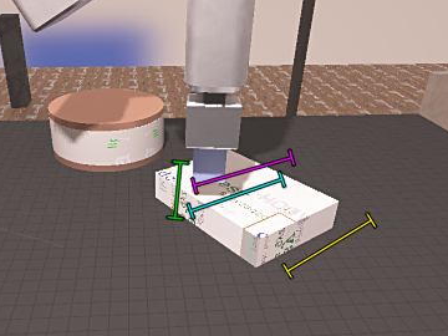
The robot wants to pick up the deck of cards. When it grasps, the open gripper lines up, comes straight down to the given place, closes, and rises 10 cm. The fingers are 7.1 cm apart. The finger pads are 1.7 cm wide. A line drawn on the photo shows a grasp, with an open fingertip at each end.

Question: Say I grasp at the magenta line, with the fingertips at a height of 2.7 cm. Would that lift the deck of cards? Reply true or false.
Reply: false
